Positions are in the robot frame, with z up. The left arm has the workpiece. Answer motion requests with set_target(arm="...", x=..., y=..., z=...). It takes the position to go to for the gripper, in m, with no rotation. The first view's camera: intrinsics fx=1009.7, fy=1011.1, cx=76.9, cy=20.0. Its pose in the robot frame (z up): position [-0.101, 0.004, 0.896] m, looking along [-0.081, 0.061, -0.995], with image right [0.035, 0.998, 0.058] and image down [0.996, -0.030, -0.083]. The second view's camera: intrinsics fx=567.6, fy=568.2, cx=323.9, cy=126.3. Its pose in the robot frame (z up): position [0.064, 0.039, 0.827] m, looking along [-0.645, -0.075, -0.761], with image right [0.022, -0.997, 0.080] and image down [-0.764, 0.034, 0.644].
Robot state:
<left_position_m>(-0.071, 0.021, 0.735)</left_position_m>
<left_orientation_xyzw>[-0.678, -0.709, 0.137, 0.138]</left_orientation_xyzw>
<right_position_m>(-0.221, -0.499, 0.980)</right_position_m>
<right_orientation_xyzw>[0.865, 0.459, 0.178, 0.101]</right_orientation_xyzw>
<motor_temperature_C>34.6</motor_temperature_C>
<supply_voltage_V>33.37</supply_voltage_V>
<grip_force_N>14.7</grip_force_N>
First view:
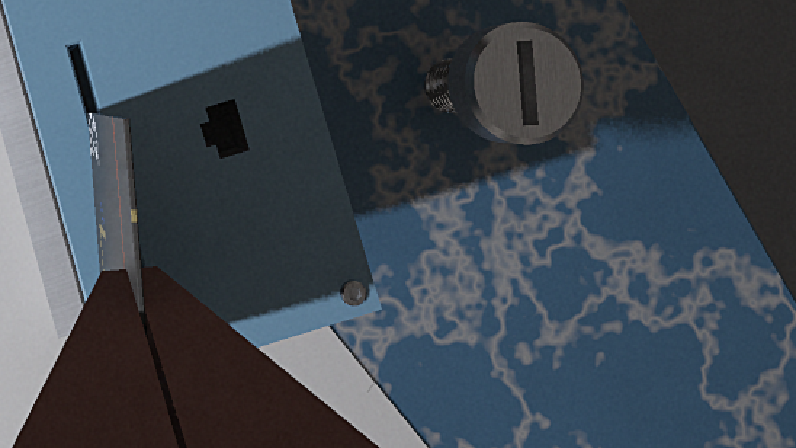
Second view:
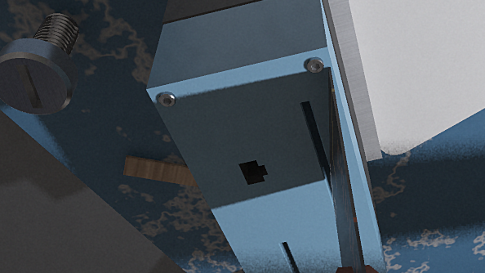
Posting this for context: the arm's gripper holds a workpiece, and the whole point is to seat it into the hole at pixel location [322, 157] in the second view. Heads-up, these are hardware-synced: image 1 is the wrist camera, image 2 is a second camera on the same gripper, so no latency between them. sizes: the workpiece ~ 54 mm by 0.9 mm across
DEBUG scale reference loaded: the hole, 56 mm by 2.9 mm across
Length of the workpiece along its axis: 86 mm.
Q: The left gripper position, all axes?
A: (-0.071, 0.021, 0.735)
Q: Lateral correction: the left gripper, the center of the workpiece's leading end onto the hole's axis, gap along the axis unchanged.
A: set_target(arm="left", x=-0.086, y=0.024, z=0.735)
